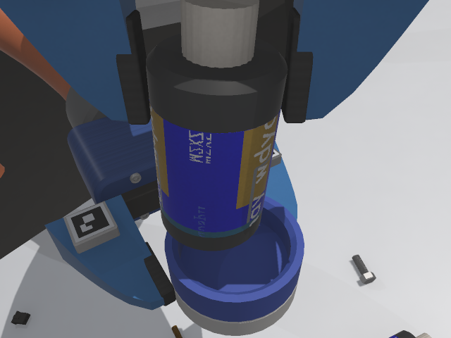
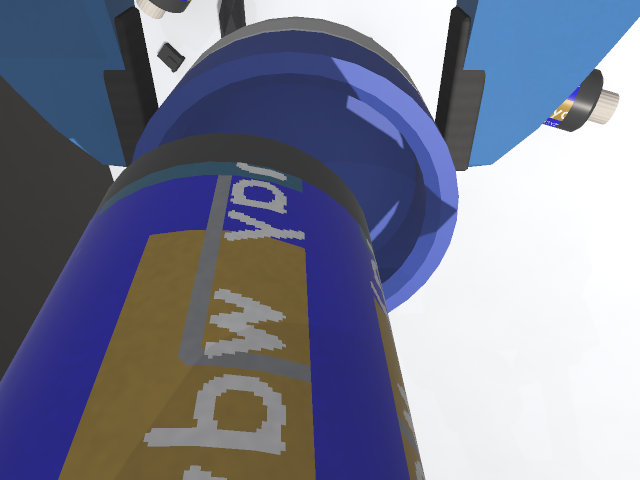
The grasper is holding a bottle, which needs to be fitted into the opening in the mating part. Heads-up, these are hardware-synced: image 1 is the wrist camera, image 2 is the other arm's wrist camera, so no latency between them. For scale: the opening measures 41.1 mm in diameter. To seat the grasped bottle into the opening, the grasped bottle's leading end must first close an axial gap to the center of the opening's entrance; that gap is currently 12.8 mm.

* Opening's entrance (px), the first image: (234, 237)
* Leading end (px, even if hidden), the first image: (211, 213)
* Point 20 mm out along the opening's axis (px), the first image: (234, 198)
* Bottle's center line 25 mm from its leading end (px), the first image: (213, 156)
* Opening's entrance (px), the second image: (294, 220)
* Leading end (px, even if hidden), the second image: (238, 246)
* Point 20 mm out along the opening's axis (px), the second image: (287, 309)
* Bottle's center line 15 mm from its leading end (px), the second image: (226, 335)
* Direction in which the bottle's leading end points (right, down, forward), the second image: [-0.05, -0.60, 0.80]
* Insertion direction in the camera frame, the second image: [0.00, -0.57, 0.82]
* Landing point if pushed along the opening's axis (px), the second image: (250, 197)
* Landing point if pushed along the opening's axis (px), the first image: (212, 237)

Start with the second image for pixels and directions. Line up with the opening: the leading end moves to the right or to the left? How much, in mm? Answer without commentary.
Right, 7.1 mm

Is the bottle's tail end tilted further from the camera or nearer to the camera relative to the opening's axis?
Further

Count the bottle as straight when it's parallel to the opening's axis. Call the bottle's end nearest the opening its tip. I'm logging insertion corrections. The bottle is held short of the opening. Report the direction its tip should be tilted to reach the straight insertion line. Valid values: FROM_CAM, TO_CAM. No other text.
FROM_CAM

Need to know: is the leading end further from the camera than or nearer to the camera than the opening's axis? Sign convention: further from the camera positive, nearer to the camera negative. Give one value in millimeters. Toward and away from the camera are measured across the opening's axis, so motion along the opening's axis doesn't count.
-2.9

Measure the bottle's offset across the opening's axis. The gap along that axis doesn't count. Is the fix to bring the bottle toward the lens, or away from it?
Away from the lens, 2.9 mm.

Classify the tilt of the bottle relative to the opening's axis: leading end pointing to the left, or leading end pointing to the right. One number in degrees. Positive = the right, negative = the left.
-3

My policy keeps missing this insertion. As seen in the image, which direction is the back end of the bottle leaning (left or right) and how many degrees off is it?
Right, 3 degrees

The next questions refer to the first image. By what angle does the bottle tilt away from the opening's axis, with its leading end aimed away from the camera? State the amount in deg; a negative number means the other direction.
1
